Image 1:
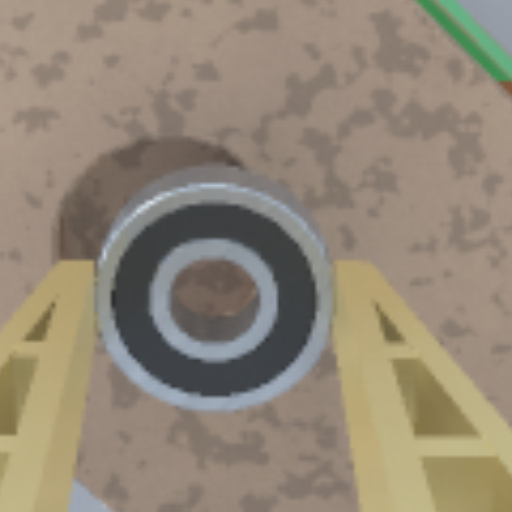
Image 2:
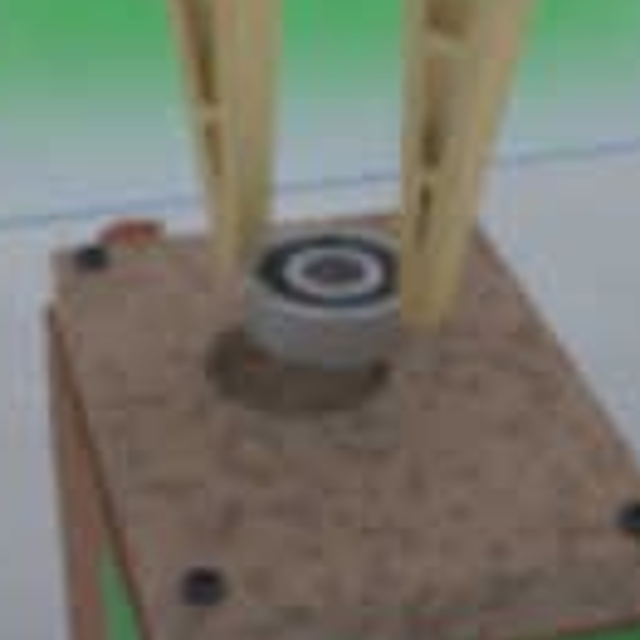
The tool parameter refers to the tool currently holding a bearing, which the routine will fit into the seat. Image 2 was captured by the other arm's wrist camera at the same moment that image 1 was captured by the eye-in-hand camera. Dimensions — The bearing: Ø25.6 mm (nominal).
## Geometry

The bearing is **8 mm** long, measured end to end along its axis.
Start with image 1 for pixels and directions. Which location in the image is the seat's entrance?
(169, 249)
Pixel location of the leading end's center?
(215, 276)
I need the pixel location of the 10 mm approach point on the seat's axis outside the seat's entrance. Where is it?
(166, 281)
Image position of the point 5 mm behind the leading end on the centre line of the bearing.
(214, 291)
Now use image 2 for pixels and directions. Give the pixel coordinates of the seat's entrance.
(296, 362)
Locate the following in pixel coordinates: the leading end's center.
(331, 319)
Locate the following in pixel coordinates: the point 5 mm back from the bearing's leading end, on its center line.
(333, 288)
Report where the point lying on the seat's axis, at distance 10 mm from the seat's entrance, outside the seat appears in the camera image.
(298, 304)
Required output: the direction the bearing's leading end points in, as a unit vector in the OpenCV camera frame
[-0.02, 0.89, 0.46]
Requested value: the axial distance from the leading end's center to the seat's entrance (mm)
9.1 mm
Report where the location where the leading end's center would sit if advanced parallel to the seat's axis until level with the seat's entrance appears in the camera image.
(330, 372)
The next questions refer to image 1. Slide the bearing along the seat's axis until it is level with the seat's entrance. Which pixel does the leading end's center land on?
(215, 246)
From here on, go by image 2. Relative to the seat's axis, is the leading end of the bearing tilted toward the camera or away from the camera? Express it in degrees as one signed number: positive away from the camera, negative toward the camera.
-3
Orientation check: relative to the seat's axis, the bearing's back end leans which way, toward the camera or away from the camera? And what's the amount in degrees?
away, 3°
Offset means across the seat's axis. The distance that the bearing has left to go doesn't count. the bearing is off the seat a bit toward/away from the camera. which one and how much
toward, 2.3 mm
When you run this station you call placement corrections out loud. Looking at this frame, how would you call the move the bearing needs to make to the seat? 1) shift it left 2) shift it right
1
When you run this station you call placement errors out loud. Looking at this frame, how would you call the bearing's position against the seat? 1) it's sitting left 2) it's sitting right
2
